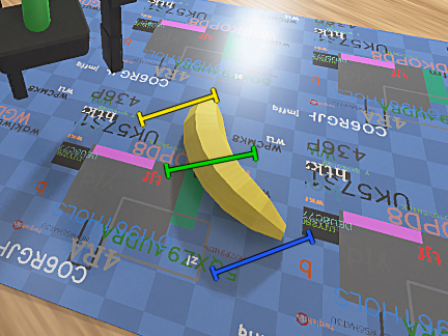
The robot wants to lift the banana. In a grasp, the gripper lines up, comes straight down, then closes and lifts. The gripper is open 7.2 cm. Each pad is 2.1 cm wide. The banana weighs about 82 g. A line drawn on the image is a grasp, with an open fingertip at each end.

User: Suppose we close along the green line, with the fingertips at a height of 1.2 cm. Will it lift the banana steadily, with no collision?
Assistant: Yes
